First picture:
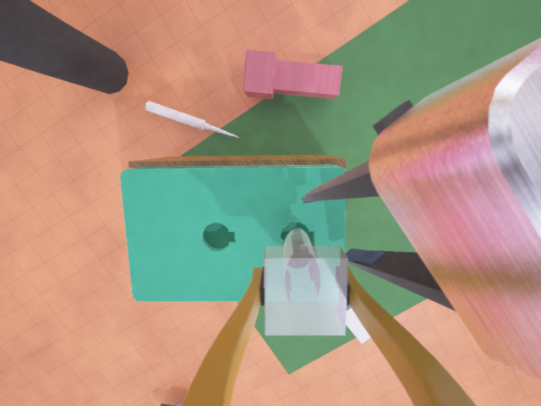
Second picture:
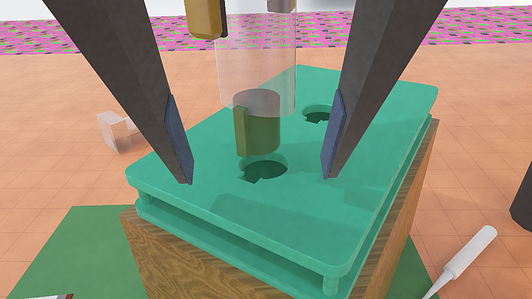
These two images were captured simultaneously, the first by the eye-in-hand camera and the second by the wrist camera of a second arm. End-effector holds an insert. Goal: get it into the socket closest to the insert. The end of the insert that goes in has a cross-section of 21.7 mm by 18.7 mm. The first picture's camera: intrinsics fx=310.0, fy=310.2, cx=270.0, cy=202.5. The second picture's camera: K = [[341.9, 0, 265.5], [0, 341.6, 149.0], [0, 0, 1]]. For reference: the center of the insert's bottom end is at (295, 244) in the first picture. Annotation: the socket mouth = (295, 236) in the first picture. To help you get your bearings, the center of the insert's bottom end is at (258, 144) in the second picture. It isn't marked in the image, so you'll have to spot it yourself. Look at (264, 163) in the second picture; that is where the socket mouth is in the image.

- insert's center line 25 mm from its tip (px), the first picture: (298, 256)
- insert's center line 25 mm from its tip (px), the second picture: (255, 89)
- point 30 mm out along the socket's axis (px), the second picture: (261, 100)
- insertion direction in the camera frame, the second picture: [0.04, 0.85, 0.53]
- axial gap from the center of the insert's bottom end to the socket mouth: 8.8 mm
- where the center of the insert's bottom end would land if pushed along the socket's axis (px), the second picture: (259, 161)
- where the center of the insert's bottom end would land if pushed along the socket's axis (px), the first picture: (295, 240)

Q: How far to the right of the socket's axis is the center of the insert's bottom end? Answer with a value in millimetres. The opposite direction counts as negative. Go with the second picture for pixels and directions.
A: -2.1

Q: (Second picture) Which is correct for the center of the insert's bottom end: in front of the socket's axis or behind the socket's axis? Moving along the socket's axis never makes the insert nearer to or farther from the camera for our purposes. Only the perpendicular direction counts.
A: behind

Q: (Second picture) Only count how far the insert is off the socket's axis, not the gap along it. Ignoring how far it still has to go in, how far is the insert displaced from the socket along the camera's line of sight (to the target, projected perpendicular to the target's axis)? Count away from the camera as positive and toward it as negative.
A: +1.9 mm

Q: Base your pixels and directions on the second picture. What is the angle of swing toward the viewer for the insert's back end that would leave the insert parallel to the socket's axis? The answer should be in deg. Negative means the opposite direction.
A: 0

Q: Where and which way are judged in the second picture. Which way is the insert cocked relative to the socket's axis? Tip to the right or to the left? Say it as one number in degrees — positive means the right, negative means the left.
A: 0

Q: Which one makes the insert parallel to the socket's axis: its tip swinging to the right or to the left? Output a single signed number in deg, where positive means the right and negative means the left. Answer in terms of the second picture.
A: 0

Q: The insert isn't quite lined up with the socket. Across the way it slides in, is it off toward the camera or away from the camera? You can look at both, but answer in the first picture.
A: away

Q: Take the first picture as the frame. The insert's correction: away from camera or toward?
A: Toward the camera.
